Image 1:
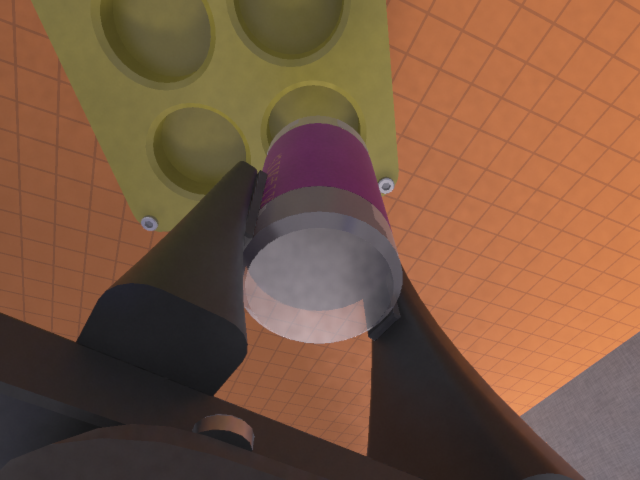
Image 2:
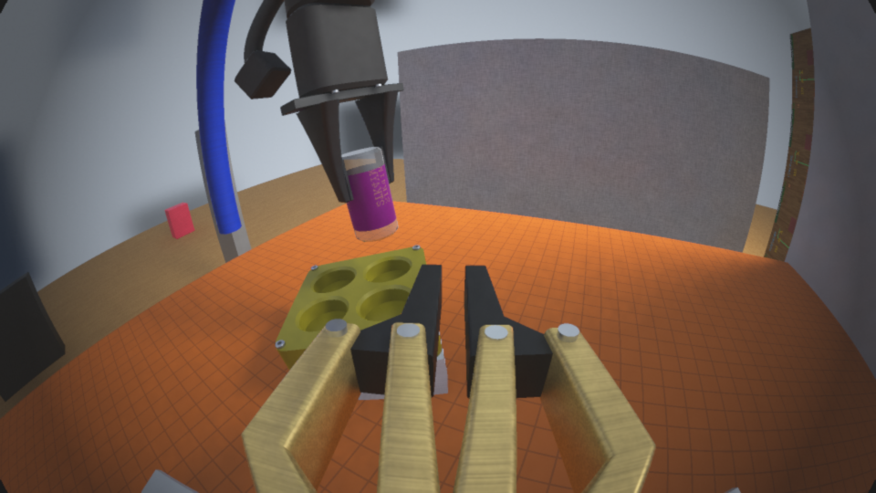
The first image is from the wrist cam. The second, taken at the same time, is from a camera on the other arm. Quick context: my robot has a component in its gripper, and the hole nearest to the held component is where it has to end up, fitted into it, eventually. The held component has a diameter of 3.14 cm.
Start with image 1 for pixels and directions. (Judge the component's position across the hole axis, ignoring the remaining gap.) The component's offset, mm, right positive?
1.4 mm
